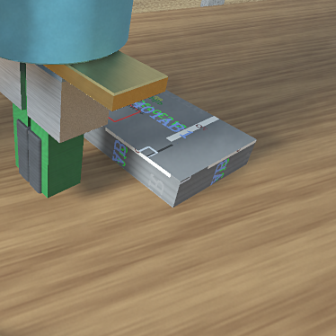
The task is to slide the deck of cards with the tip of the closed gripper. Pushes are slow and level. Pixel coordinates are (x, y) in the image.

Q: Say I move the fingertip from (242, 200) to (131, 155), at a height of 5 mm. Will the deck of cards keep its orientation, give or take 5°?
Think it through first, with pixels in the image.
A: In the image, it goes mostly left.
The center of mass is at (155, 131). Projected to the push's height, it's at (154, 136).
The push's line passes below the center of mass.
Pushing left, below the center of mass, turns it clockwise.
Answer: No
